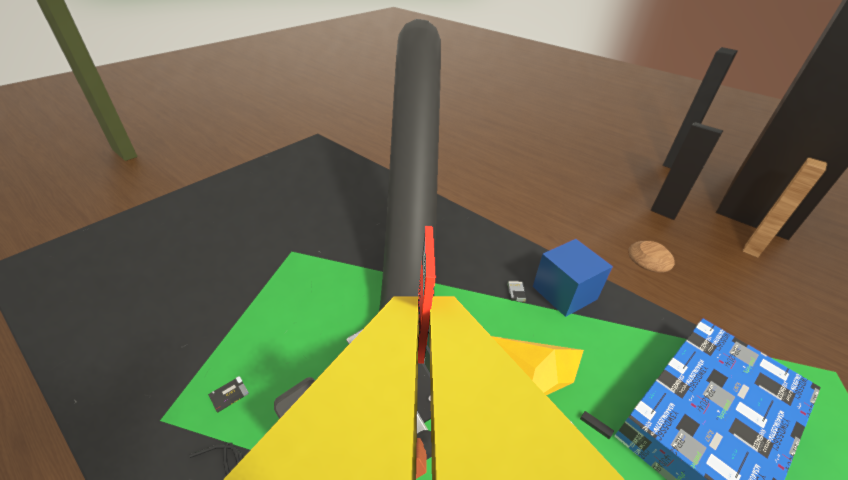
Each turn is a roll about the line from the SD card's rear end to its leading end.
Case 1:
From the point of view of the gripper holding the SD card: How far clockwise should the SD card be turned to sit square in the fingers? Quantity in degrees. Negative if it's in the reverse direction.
-6
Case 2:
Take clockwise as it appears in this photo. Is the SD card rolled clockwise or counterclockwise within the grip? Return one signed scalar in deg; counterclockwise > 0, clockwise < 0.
-6
